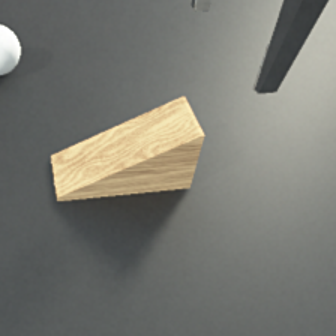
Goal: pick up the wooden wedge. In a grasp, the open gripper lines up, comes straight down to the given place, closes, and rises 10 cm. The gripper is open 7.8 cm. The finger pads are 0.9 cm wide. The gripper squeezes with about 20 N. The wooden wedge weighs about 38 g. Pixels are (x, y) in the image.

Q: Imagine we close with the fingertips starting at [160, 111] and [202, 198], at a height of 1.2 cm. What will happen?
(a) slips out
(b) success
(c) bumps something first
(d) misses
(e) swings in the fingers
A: b
